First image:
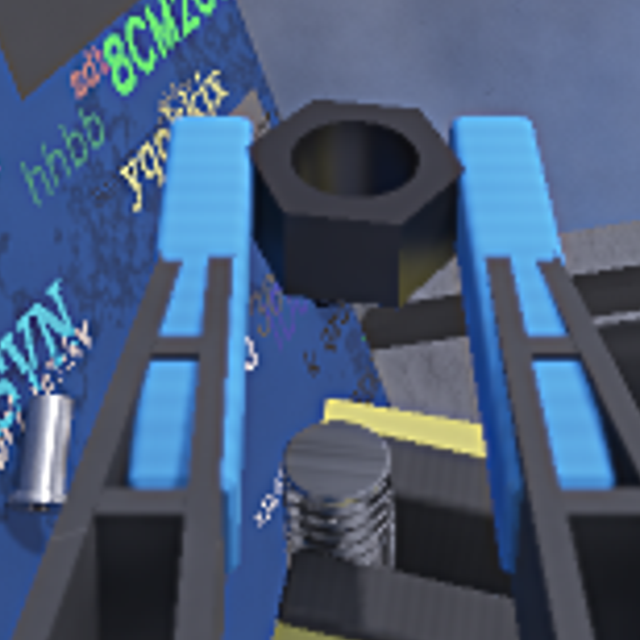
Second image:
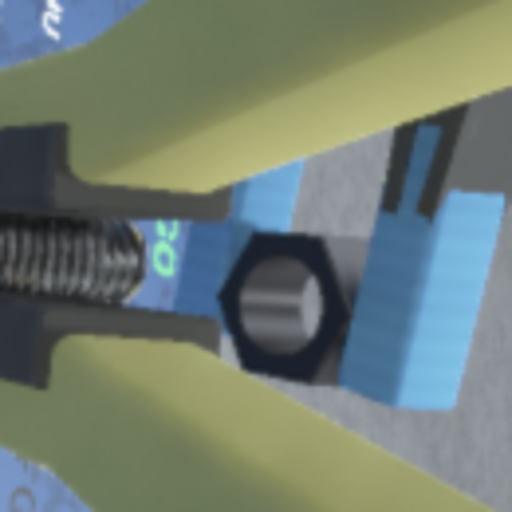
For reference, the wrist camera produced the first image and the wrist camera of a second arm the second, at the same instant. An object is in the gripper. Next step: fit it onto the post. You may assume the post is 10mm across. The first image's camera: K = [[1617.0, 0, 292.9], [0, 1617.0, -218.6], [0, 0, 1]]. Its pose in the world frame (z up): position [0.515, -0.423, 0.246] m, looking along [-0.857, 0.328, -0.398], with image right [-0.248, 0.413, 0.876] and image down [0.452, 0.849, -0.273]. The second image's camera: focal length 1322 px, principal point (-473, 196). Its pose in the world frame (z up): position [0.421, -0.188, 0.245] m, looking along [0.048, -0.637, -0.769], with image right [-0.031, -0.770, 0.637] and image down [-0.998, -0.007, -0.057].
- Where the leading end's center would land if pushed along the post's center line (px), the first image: (361, 432)
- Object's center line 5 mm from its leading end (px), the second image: (316, 307)
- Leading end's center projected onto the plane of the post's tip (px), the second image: (126, 293)
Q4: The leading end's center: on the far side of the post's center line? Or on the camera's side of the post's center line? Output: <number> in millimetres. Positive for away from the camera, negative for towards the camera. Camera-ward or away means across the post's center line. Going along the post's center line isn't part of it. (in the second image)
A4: -1.8
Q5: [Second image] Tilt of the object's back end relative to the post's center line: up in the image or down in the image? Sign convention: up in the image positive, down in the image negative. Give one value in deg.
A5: 1
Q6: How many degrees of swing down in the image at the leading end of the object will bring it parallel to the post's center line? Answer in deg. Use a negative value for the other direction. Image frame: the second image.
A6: -1
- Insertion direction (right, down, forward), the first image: [0.05, 0.93, 0.36]
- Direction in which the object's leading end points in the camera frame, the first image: [0.00, 0.92, 0.39]
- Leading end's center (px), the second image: (279, 305)
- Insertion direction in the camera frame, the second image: [-0.95, -0.08, -0.32]
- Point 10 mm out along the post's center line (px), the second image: (190, 267)
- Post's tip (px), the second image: (115, 261)
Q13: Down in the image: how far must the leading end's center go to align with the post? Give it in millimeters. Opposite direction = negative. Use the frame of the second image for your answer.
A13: -3.3
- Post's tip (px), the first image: (335, 457)
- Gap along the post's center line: 20.7 mm
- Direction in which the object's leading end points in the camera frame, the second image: [-0.96, -0.07, -0.26]
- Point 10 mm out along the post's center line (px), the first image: (331, 366)
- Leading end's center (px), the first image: (353, 241)
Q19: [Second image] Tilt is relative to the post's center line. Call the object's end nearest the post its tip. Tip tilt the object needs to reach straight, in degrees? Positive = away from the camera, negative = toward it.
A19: -3°
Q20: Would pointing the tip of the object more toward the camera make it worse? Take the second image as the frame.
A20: No
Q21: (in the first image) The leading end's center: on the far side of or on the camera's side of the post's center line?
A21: Far side
